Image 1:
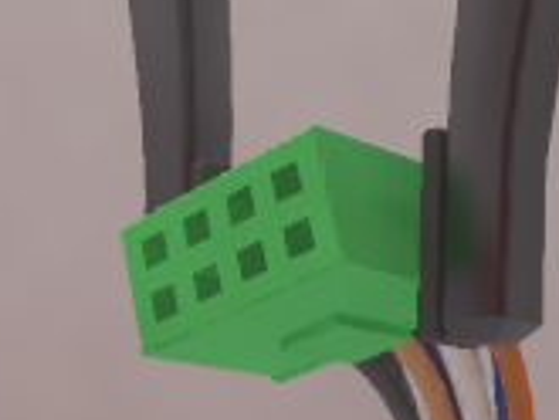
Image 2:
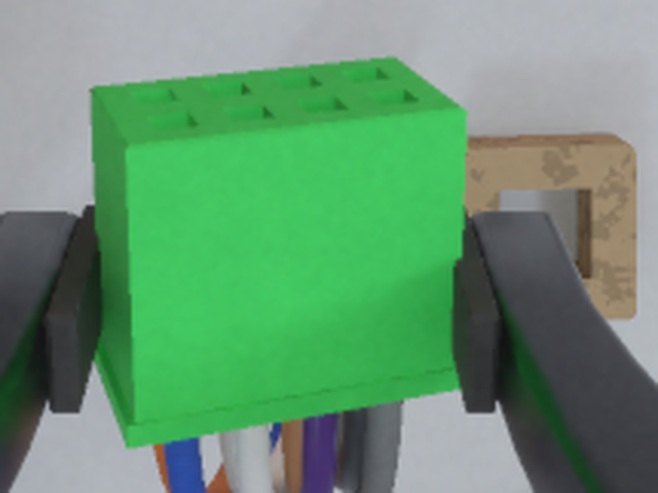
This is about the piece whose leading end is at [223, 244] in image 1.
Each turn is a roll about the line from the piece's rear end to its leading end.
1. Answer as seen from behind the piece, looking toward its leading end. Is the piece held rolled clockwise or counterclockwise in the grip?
Clockwise

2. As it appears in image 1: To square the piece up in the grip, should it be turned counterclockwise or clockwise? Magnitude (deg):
Clockwise, 18 degrees

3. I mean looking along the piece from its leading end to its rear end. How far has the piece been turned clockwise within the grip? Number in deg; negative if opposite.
-18

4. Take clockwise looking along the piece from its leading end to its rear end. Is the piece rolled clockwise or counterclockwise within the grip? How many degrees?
Counterclockwise, 18 degrees
